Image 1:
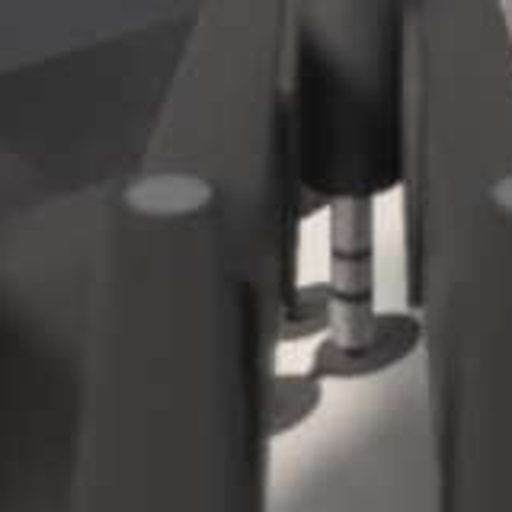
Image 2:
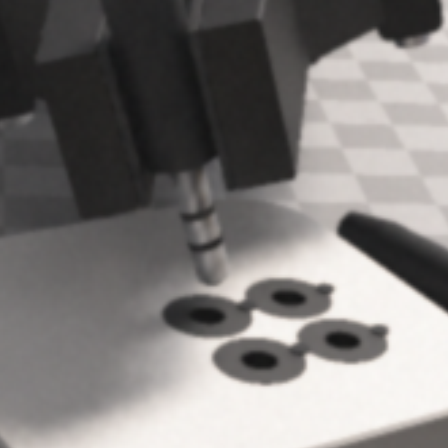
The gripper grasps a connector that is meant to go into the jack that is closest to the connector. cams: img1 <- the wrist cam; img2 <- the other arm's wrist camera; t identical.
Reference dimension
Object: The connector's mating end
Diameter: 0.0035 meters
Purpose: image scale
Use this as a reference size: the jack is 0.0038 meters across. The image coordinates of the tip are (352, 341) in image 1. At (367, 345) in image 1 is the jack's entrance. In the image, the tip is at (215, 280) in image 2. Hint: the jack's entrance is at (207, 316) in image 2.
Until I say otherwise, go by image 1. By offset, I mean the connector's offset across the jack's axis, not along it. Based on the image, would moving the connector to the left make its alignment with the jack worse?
Yes

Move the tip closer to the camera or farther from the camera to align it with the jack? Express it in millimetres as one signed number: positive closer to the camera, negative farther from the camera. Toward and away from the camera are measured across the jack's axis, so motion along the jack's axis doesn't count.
-3

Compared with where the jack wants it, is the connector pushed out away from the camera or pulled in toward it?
Pulled in
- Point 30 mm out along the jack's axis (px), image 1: (249, 7)
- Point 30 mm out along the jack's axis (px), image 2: (230, 34)
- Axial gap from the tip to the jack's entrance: 2 mm
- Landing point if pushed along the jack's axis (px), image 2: (213, 301)
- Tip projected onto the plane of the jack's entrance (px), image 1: (361, 368)
